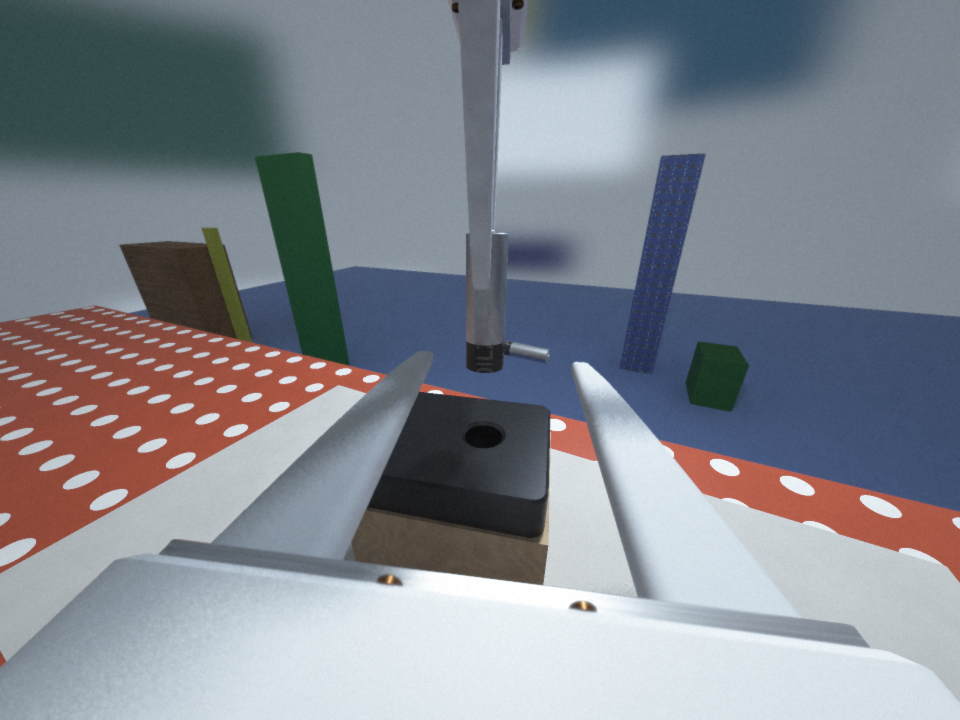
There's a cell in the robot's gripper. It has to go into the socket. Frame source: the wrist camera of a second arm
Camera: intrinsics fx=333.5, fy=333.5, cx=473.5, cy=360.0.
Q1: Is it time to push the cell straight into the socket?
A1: Not yet. Swing the cell's back end 5° closer to the camera, pivoting on its tip. Shift the cell 6 mm closer to the camera. Then guide it straight in.
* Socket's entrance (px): (483,433)
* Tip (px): (484,366)
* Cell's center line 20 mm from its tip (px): (485,332)
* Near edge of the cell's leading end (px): (484,373)
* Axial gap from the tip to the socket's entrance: 41 mm
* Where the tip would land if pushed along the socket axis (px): (484,427)
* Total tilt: 5°
